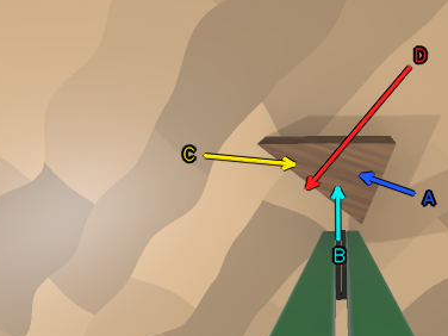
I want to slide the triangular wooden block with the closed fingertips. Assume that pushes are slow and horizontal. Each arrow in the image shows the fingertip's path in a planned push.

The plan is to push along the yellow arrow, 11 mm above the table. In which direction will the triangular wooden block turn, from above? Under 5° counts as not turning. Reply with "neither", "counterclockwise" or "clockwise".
clockwise
